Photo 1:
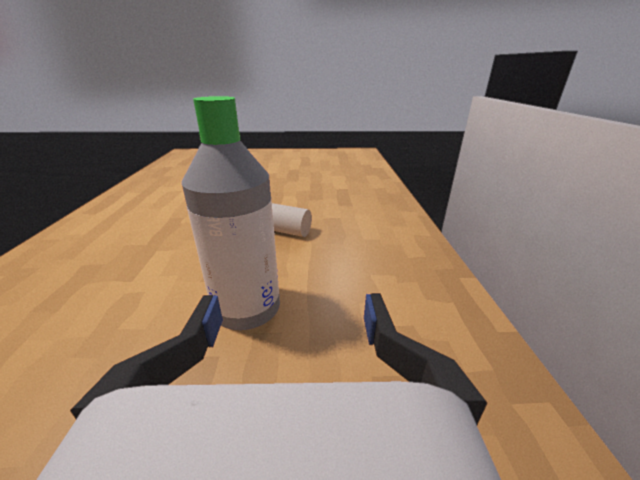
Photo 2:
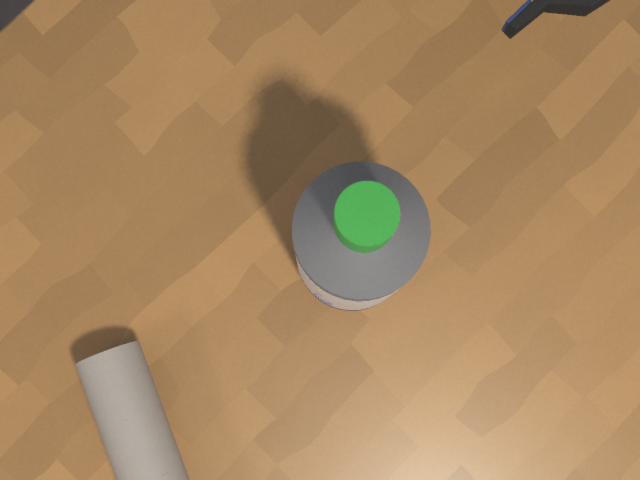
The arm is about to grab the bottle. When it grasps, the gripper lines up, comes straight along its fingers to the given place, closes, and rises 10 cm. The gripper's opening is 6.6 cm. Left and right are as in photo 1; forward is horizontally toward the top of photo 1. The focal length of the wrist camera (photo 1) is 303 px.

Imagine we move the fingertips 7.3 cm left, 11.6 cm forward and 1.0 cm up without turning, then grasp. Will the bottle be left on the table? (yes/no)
yes

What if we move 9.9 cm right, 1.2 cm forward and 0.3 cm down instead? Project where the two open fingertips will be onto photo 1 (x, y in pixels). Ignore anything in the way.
[427, 294] and [557, 293]

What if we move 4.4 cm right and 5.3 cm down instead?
[317, 381] and [437, 379]

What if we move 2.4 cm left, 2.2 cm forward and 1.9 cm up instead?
[178, 246] and [313, 245]

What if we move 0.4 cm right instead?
[228, 307] and [372, 305]
